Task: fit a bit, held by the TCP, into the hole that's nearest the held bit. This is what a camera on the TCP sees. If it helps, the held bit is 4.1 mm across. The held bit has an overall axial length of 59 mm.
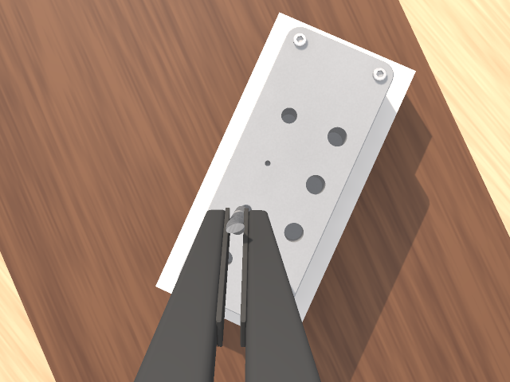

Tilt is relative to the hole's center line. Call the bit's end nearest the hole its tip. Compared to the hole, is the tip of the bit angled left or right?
Left.
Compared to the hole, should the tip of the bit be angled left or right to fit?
Right.
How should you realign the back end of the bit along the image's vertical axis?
Tilt it up
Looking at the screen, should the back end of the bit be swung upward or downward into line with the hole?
upward
